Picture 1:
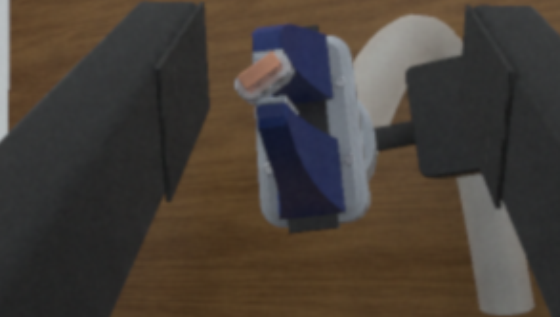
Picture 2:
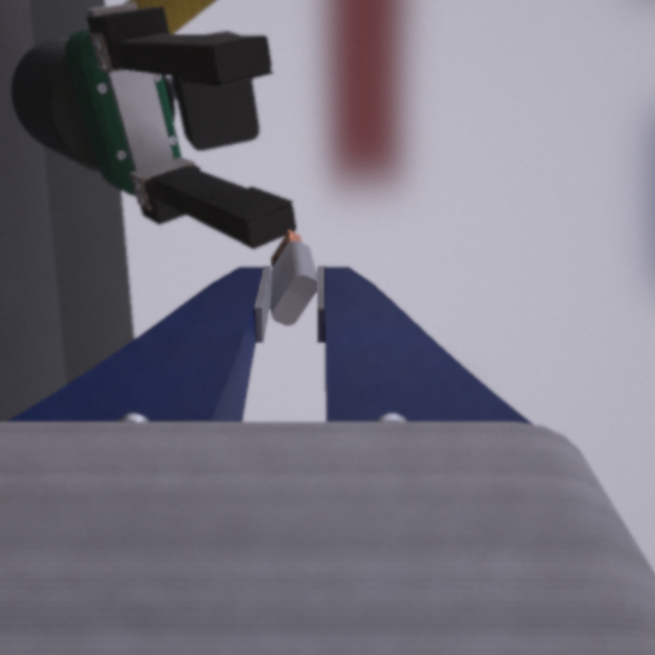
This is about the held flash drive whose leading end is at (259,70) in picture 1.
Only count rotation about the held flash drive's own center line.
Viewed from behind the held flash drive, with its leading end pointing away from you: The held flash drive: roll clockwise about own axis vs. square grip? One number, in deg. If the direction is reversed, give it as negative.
31.7

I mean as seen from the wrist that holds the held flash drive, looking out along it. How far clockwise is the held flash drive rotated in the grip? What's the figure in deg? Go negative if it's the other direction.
31.7

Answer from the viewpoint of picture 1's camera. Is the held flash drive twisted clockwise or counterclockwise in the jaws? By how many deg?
31.7° counterclockwise

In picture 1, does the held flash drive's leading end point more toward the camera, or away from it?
toward
